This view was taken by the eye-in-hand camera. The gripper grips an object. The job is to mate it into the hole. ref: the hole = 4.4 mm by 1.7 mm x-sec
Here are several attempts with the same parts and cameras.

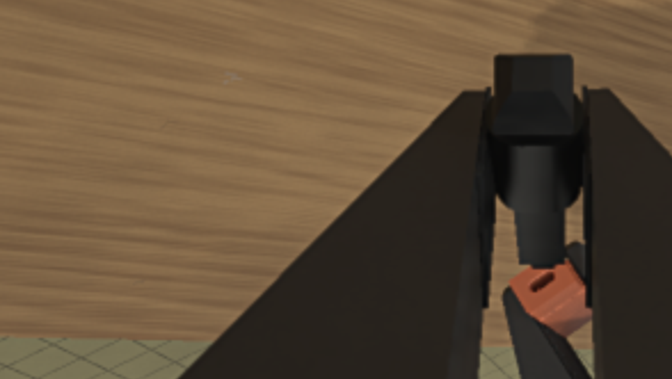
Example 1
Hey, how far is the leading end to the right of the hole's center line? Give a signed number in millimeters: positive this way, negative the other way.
3.5

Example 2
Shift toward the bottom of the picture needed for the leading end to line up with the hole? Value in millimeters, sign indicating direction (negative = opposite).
-0.4

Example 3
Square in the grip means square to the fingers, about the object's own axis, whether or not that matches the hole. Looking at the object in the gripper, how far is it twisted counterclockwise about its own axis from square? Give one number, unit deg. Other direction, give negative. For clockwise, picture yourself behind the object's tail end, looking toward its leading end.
0

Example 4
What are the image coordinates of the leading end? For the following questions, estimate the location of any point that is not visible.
(543, 265)

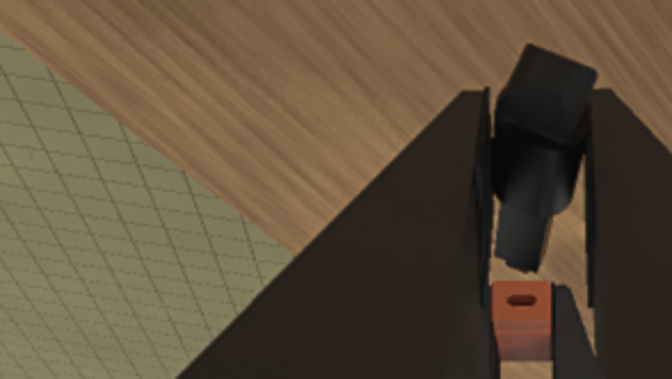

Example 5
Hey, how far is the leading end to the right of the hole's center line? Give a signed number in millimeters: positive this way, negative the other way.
0.0

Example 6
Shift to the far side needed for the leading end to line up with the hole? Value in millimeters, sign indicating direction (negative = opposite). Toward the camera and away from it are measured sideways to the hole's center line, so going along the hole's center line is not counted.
0.0

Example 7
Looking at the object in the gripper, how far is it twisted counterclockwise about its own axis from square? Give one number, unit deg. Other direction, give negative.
-23

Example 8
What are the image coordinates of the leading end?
(517, 266)

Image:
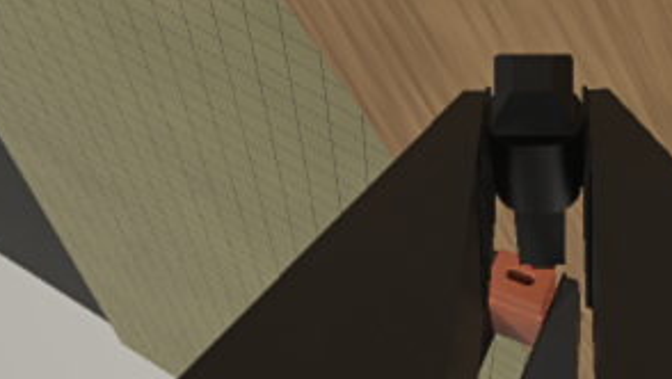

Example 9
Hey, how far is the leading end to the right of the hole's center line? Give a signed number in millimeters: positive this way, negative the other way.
3.5

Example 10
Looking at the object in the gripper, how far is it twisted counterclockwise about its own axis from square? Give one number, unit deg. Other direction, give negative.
0

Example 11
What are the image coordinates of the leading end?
(543, 265)

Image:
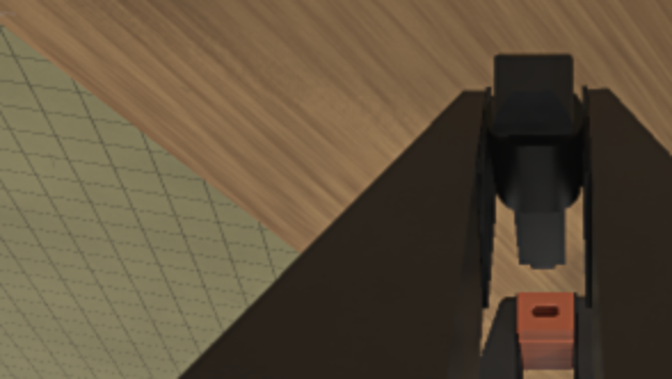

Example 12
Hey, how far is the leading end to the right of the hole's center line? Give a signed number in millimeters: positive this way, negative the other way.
0.0

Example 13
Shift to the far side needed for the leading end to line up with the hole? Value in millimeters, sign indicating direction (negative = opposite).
0.0

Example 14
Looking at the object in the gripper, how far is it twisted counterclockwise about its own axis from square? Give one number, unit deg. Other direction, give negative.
0

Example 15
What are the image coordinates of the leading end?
(543, 265)

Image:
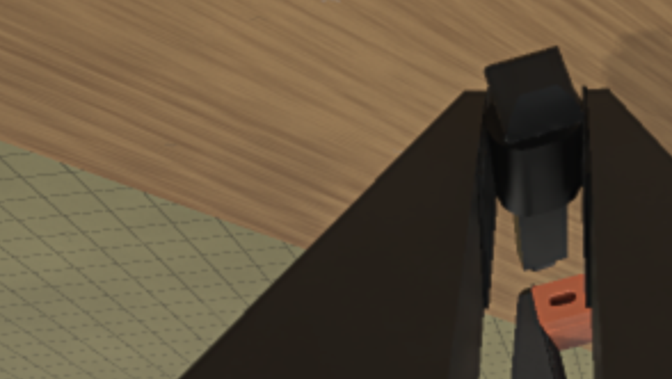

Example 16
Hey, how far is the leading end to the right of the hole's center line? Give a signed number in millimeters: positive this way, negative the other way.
-0.1

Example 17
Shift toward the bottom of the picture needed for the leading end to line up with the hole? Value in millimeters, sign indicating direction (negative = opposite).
0.0

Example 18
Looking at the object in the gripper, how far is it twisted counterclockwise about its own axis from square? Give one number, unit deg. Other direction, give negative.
18

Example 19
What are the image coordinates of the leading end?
(543, 265)

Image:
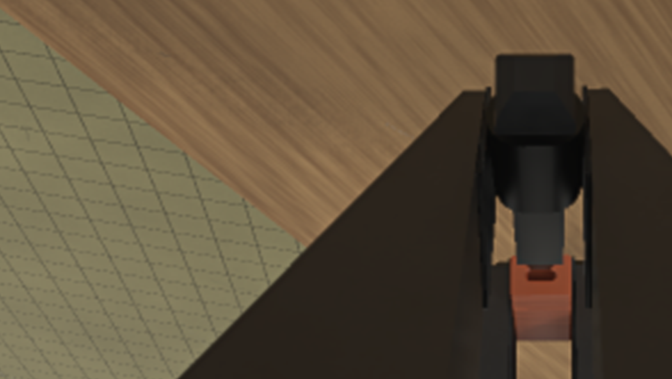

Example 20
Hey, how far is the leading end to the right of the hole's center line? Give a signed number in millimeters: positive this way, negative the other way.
0.0

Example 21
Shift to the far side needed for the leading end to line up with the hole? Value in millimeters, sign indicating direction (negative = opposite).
0.1

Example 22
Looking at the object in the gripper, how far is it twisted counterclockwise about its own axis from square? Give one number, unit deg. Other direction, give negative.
0

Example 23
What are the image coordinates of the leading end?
(540, 265)

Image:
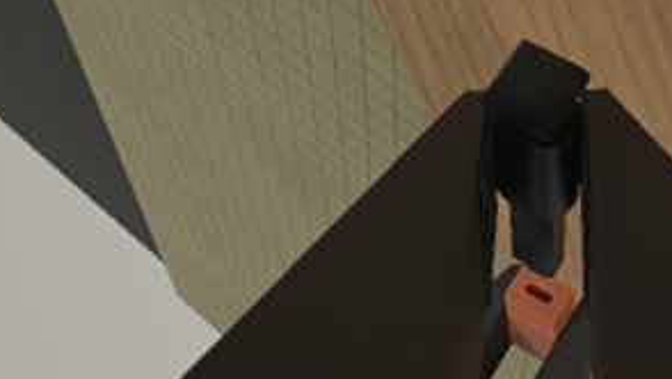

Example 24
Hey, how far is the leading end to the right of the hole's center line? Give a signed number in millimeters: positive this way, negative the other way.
-0.1

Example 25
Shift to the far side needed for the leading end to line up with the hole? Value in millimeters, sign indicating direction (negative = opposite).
0.2

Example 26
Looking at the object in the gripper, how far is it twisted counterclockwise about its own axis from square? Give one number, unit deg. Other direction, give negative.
-31

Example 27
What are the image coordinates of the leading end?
(538, 270)

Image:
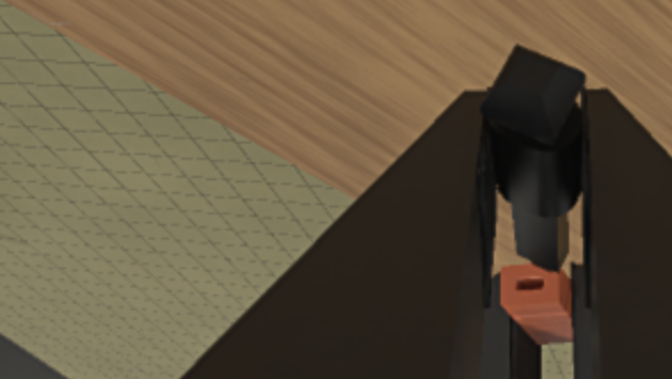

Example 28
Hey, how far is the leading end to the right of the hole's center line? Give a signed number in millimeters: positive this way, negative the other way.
3.4

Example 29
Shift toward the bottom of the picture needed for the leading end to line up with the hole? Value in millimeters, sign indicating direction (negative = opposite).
0.7

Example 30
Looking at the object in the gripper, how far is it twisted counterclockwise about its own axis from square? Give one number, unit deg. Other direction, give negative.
-26

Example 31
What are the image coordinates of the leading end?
(543, 265)
